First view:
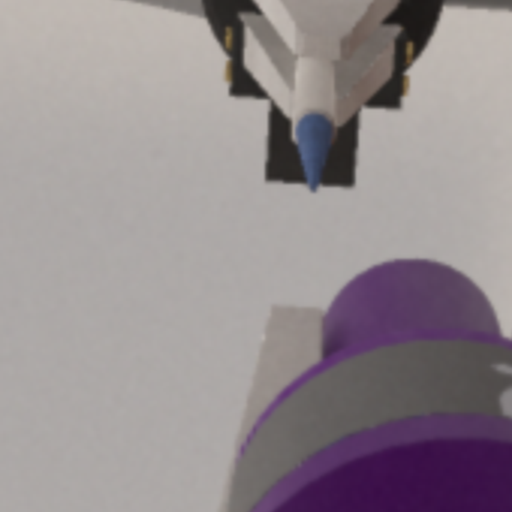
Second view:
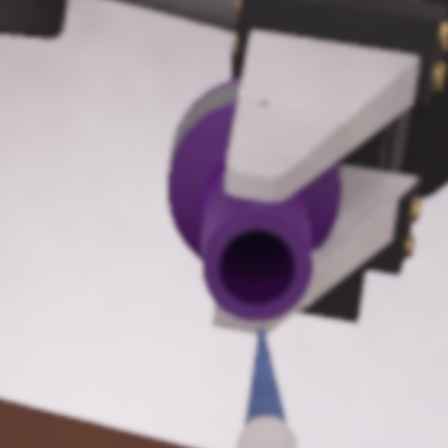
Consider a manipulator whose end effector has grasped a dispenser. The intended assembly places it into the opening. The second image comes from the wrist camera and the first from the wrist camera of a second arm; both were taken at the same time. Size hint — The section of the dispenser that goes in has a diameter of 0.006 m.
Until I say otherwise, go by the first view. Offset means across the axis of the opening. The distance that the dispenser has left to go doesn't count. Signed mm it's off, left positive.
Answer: 10.4 mm

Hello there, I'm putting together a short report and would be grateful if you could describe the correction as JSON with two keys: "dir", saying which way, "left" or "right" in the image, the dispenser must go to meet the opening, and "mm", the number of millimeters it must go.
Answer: {"dir": "right", "mm": 10.4}

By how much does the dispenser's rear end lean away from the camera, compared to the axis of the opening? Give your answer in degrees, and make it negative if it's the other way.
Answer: 0

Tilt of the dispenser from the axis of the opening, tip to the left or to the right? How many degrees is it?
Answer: 0 deg

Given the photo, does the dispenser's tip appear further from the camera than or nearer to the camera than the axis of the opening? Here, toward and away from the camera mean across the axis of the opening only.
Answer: Nearer

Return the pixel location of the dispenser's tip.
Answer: (313, 188)

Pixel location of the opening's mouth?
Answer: (410, 345)

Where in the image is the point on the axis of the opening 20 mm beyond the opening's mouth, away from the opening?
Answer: (402, 287)

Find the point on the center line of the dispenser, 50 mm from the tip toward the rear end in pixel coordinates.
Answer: (314, 114)

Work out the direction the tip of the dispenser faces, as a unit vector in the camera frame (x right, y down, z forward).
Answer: [0.04, 0.36, -0.93]

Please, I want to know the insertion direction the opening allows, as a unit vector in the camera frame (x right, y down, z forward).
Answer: [0.04, 0.36, -0.93]

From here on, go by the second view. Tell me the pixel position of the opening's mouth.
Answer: (257, 267)

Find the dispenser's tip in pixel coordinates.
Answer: (261, 331)

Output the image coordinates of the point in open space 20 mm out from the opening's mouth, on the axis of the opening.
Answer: (258, 309)

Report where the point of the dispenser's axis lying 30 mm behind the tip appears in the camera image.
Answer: (265, 419)

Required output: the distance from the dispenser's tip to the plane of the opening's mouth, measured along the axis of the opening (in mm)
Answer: 58.6 mm

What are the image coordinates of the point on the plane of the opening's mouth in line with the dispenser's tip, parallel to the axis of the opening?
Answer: (256, 203)

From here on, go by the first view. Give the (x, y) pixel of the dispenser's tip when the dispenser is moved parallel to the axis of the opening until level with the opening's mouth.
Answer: (308, 326)
